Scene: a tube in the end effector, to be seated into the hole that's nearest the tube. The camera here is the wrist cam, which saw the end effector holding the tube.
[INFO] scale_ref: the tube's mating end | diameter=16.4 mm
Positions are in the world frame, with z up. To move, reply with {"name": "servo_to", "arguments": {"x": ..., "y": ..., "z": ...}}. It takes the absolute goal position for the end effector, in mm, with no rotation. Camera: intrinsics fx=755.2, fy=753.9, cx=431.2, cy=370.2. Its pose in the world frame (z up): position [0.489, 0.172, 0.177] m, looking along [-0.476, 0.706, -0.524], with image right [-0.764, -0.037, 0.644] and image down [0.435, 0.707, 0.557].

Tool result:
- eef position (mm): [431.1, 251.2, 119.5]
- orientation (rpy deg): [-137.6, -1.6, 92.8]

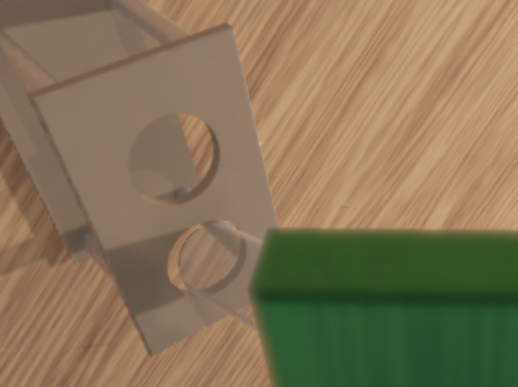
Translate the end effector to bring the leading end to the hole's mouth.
{"name": "servo_to", "arguments": {"x": 431.1, "y": 252.2, "z": 117.5}}
